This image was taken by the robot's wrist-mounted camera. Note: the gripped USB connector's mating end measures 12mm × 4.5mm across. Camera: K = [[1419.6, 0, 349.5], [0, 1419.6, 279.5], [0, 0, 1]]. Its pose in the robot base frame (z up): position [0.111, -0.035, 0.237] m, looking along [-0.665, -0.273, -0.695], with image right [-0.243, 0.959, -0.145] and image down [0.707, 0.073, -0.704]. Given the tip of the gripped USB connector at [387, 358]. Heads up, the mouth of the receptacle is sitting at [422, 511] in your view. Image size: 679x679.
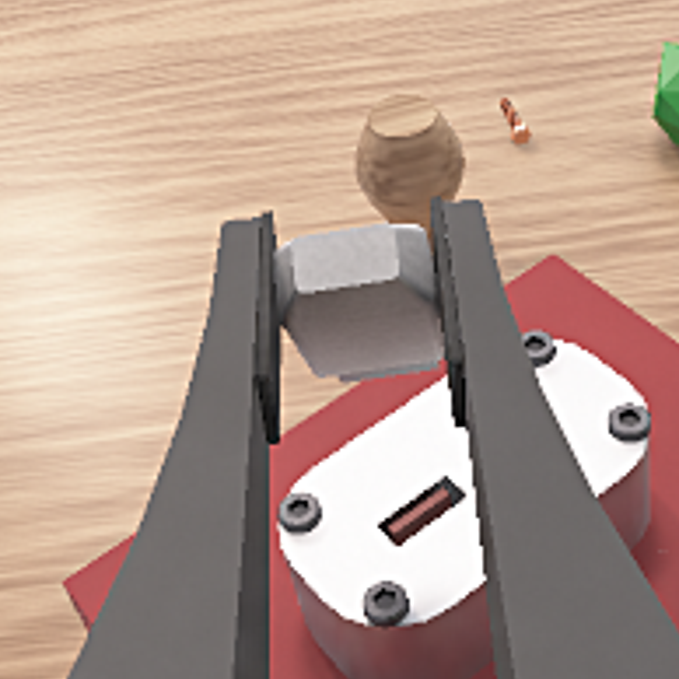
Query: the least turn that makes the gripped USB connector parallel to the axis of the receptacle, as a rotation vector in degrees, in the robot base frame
[7, -27, 0]
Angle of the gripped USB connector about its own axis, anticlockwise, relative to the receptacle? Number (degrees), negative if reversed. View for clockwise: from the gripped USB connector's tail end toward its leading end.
-34
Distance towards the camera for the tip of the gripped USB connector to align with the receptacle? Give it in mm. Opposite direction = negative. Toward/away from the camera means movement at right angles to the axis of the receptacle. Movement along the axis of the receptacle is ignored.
-0.5
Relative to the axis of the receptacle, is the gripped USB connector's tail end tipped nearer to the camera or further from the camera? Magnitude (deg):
Nearer, 27 deg
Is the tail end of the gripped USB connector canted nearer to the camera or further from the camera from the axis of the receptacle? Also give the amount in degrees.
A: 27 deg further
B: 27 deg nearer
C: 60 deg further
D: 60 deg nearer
B
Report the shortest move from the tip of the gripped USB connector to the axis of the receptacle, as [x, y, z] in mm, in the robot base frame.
[-0.7, 0.5, 0.0]
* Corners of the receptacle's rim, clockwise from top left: [375, 525], [446, 475], [469, 496], [397, 548]
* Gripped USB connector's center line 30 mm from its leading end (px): [356, 284]
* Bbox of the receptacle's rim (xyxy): [375, 475, 469, 548]
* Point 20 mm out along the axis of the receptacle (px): [404, 416]
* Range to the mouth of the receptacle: 19.5 cm
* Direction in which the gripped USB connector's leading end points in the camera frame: [0.13, 0.30, 0.95]
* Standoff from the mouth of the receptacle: 31.7 mm
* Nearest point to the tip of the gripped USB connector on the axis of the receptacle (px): [393, 354]
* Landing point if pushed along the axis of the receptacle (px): [417, 514]
